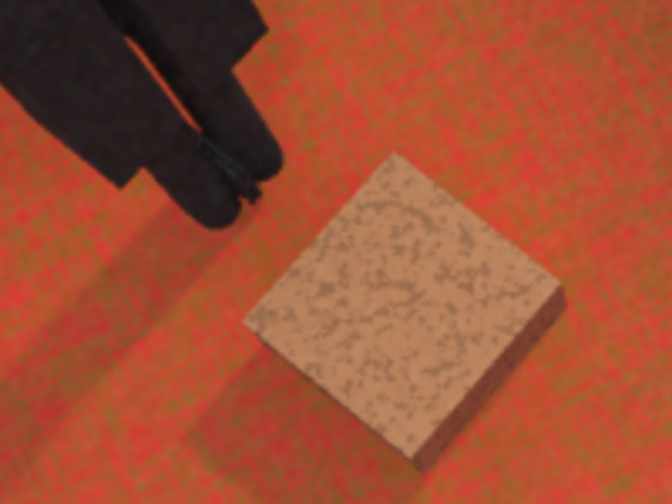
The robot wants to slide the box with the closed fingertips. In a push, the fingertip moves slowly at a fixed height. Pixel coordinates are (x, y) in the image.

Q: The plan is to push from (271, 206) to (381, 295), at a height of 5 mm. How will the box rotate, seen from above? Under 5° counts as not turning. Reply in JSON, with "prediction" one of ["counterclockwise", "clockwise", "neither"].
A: {"prediction": "neither"}
